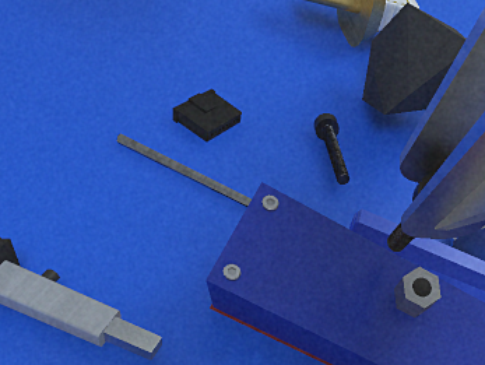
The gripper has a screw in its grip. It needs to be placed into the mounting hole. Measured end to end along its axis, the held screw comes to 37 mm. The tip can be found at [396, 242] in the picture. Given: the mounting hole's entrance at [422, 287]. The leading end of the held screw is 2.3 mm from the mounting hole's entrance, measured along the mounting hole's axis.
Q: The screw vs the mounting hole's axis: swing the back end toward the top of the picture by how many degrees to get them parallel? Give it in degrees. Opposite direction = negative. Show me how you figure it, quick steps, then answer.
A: Tip at [396, 242]
10 mm back along its center line: [406, 231]
If it were straight, that would be at [405, 226]
The difference has a component of 4.8 px toward the bottom of the picture
At about 3.28 px/mm, that's 4.8 / 3.28 = 1.5 mm
Its back end leans asin(1.5 / 10) = 9° that way, so its tip points toward the top of the picture
=> 9
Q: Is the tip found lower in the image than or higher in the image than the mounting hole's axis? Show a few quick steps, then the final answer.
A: Tip at [396, 242], mounting hole at [422, 287]
Gap along the axis ≈ 2.3 mm
Pushed straight in, it lands at [393, 245]
Its miss has a component of 38.1 px toward the top of the picture
Scale that way ≈ 3.05 px/mm
Offset = 38.1 / 3.05 = 12.5 mm
=> higher
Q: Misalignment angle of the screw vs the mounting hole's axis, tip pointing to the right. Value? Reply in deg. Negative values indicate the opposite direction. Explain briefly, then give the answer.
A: Tip at [396, 242]
10 mm back along its center line: [406, 231]
If it were straight, that would be at [405, 226]
The difference has a component of 0.6 px to the right
At about 3.38 px/mm, that's 0.6 / 3.38 = 0.2 mm
Its back end leans asin(0.2 / 10) = 1° that way, so its tip points to the left
=> -1
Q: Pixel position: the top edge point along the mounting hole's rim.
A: [422, 277]
